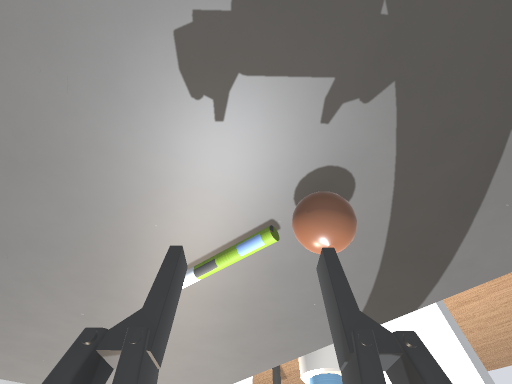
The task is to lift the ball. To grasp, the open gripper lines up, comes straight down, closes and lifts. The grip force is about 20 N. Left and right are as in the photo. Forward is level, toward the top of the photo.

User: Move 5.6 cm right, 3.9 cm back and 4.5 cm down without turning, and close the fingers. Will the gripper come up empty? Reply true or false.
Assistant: true

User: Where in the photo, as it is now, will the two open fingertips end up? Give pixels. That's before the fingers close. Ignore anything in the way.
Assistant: [285, 240] and [374, 241]

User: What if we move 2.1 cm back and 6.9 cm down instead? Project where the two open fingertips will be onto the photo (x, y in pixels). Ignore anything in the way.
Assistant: [211, 201] and [296, 202]

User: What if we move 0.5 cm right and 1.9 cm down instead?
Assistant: [202, 228] and [320, 230]

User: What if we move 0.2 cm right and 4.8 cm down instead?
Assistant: [206, 195] and [307, 196]

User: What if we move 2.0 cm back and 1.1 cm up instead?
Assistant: [187, 300] and [316, 301]

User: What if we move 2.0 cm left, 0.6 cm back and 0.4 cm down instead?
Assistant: [150, 257] and [277, 259]

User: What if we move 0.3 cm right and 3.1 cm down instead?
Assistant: [203, 213] and [313, 215]
